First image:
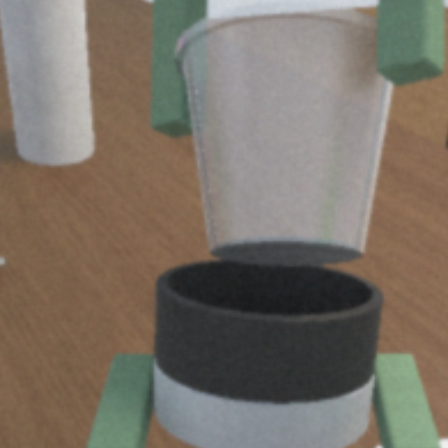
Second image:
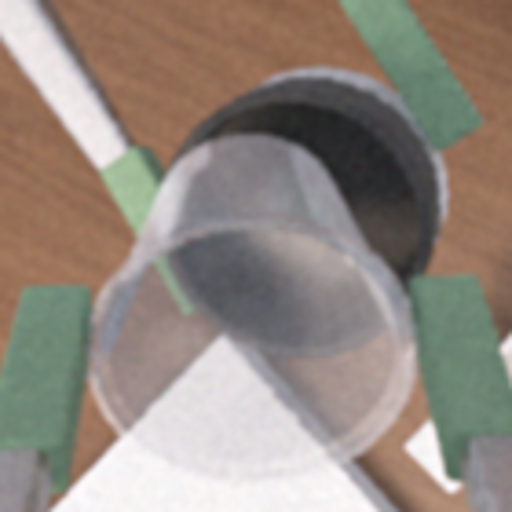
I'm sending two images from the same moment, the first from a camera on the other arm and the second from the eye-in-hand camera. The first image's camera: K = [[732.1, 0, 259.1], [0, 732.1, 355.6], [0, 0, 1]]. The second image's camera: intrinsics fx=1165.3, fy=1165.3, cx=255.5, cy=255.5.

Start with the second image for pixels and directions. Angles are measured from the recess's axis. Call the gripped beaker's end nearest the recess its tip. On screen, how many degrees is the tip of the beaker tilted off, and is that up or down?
16°, up
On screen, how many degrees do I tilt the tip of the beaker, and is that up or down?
16°, down
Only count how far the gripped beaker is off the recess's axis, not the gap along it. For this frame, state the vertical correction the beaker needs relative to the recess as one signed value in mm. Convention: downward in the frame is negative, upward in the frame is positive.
-3.4 mm
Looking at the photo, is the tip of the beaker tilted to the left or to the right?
To the left.
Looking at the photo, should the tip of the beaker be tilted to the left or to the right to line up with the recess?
To the right.
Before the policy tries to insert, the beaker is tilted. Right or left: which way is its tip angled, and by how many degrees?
Left, 14 degrees
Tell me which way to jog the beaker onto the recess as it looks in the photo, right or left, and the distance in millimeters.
Right, 5.7 millimeters
